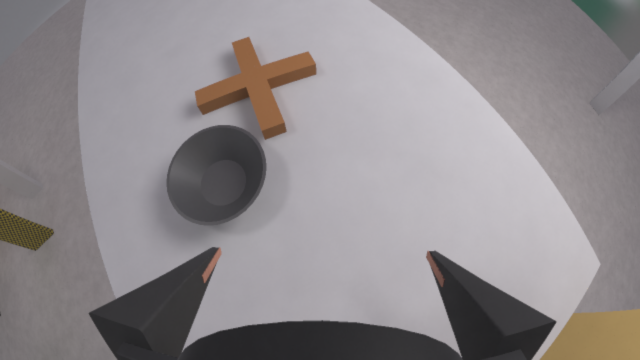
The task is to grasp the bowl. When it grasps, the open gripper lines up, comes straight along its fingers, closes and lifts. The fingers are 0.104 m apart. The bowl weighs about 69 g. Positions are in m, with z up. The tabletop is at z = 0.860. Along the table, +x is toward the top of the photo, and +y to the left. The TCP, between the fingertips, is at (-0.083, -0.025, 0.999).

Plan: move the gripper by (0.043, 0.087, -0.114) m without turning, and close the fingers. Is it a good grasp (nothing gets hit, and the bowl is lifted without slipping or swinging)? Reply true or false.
false

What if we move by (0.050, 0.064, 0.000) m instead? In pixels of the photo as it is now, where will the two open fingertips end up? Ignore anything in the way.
(140, 163) and (301, 163)

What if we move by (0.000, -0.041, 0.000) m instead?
(301, 253) and (492, 247)

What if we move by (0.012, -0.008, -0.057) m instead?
(261, 245) and (407, 246)

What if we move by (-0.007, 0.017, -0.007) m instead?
(196, 262) and (392, 270)
